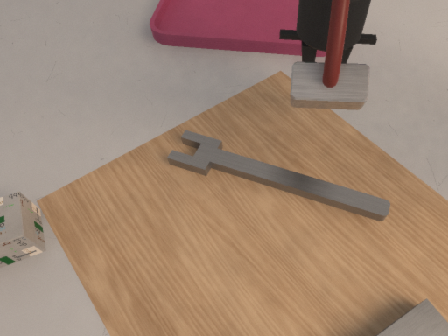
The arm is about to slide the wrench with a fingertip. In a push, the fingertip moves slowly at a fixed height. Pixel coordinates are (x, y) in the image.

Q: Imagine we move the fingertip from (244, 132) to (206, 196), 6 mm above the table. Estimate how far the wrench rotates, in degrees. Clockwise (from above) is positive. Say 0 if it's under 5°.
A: -30
